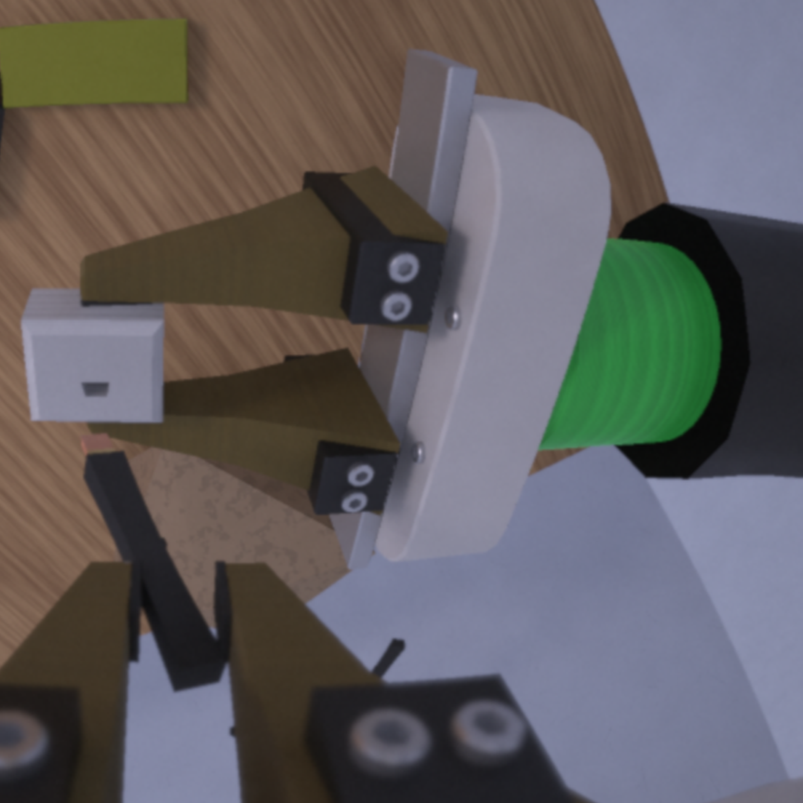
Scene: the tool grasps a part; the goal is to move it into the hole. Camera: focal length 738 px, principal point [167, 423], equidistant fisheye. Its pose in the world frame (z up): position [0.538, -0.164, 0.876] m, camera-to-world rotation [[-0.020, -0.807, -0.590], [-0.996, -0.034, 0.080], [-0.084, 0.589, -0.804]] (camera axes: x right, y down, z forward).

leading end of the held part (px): [92, 440]
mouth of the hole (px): [96, 389]
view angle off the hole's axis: 34.2°
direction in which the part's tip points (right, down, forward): [-0.34, -0.58, 0.74]
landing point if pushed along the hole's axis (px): [97, 400]
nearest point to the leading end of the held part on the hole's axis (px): [90, 428]
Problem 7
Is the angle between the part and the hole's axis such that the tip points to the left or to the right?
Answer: left
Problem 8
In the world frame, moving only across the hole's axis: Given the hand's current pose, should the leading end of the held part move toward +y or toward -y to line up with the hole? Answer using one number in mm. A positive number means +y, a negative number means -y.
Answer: 0.2
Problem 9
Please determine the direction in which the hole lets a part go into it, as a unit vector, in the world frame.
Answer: [0.01, 0.09, -1.00]
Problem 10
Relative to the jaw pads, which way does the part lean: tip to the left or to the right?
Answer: left
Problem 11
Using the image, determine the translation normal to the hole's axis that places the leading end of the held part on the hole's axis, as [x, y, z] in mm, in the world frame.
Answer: [2.7, 0.2, 0.0]
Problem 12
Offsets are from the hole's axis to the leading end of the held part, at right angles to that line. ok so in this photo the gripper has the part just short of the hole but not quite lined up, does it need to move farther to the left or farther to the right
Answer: farther to the left
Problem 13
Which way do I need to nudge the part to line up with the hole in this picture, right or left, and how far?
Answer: Left, 0.7 mm
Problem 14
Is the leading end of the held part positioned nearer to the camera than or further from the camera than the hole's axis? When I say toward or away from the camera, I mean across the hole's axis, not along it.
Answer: further
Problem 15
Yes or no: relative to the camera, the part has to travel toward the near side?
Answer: Yes
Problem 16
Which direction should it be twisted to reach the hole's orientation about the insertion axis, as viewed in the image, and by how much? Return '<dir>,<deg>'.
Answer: counterclockwise,8.9
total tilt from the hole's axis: 19.9°
